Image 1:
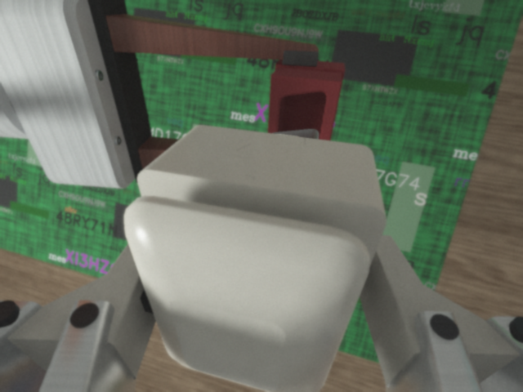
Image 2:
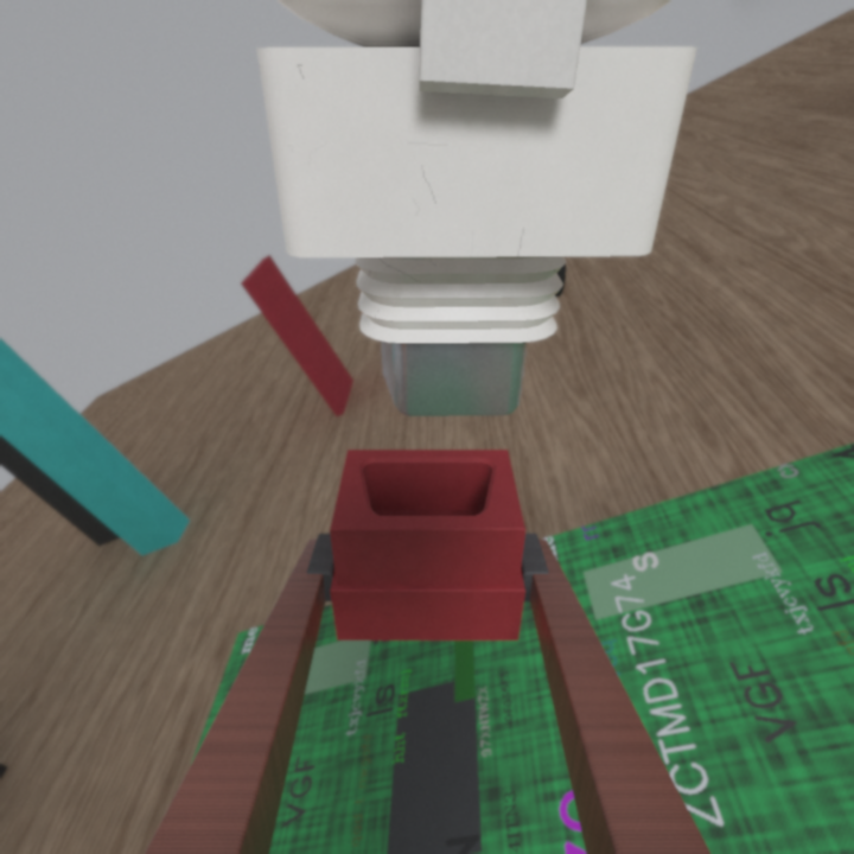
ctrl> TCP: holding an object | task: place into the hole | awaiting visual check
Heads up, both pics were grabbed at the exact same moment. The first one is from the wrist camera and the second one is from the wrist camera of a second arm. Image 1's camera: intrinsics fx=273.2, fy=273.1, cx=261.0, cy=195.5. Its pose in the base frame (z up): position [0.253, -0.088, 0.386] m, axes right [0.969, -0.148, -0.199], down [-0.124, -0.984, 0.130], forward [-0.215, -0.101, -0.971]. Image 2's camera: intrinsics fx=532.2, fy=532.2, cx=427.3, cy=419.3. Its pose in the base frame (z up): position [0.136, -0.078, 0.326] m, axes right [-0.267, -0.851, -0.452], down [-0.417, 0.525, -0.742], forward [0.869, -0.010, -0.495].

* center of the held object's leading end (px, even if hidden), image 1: [290, 162]
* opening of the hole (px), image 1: [299, 126]
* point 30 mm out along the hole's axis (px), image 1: [291, 153]
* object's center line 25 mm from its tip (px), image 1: [279, 195]
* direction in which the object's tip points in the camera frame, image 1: [0.24, -0.56, 0.80]
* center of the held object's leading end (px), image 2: [454, 392]
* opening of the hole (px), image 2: [427, 484]
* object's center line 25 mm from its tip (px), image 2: [458, 284]
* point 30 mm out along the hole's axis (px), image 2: [427, 379]
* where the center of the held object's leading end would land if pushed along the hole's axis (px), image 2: [452, 485]
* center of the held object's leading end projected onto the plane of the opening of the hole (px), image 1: [297, 138]
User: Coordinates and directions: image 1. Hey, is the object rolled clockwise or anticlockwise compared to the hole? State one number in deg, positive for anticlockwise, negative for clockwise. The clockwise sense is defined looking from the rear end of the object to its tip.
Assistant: 0.7
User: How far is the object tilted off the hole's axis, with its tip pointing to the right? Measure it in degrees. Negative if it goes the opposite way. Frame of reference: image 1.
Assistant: 1.1
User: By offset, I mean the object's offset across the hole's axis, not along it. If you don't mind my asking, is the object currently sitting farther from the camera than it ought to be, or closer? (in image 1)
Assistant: farther
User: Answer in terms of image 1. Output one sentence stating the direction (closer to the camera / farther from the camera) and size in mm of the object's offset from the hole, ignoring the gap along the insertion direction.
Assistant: The object is 6 mm farther from the camera.
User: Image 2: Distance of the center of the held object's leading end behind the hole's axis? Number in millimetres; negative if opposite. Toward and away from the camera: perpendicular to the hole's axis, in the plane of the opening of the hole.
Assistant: 0
